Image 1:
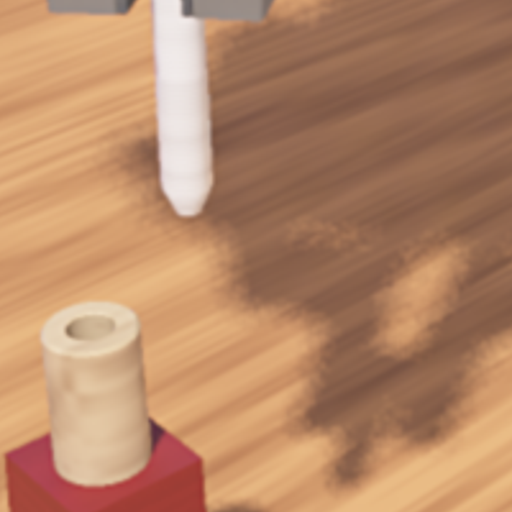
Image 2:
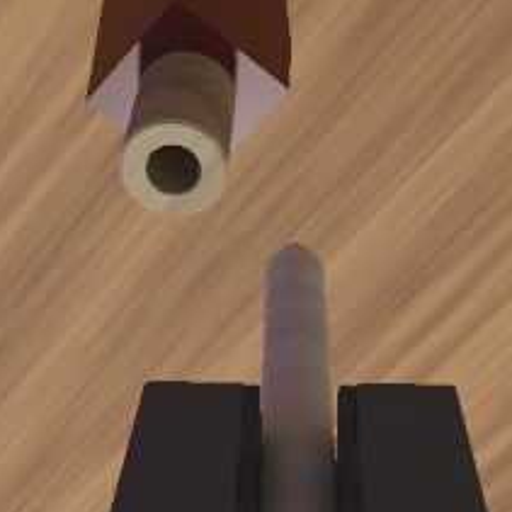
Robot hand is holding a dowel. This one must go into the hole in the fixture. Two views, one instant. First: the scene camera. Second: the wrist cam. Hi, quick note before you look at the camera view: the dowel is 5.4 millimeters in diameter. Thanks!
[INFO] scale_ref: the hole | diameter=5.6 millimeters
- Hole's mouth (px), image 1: (90, 326)
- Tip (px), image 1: (188, 209)
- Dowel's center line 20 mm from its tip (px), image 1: (179, 41)
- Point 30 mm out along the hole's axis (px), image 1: (66, 85)
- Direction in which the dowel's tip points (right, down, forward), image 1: [-0.01, 0.93, 0.37]
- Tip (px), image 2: (295, 255)
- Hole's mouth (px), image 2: (173, 169)
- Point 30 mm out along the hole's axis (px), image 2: (140, 343)
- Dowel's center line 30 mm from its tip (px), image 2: (298, 476)
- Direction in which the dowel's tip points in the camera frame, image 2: [0.02, -0.52, 0.86]
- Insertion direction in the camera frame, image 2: [0.03, -0.52, 0.85]
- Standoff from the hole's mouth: 15.8 mm
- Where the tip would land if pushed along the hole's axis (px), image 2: (296, 172)
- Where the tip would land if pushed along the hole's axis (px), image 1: (197, 333)
